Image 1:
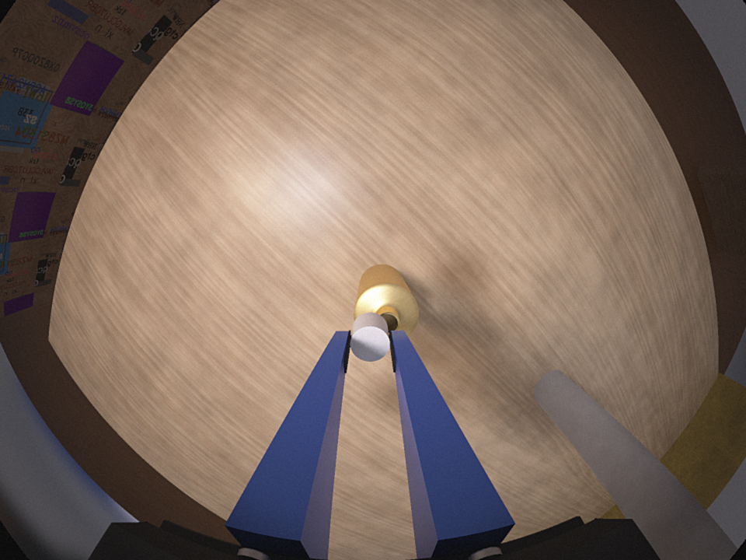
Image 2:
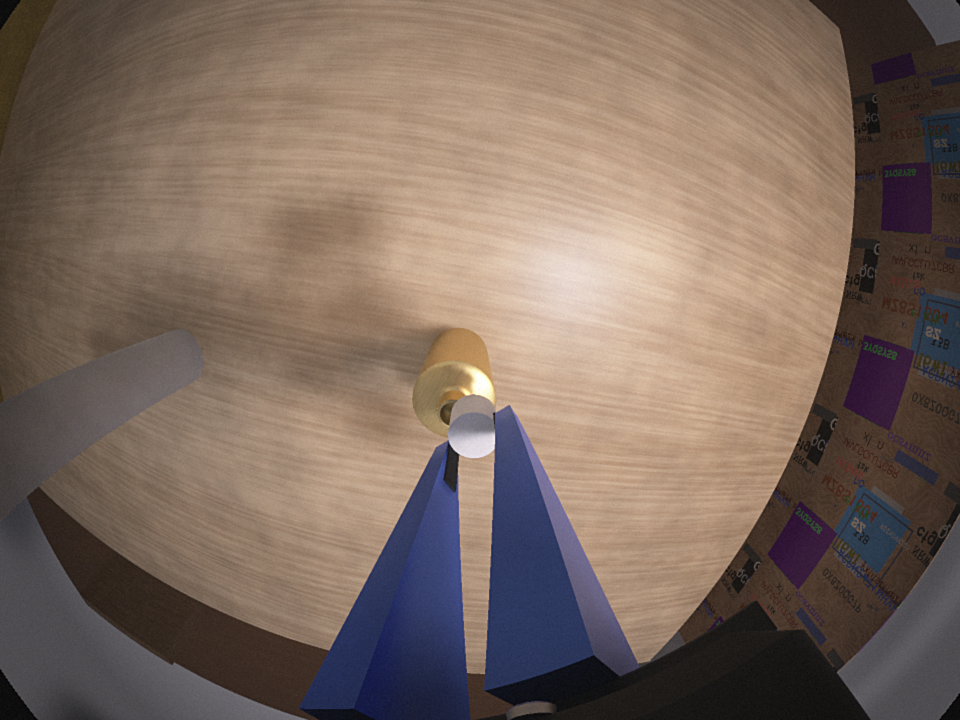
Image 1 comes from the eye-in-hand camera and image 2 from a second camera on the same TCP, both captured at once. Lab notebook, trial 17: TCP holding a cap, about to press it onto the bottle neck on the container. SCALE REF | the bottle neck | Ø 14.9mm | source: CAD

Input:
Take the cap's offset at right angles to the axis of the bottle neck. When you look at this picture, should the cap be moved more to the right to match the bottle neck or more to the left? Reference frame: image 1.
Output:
right
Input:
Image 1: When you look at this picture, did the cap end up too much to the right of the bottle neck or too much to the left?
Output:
left
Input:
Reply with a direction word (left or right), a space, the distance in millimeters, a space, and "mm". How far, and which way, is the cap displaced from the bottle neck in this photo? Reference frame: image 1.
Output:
left 10.5 mm
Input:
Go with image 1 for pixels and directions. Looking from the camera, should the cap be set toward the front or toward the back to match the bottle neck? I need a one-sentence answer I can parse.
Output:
It should be set toward the back.
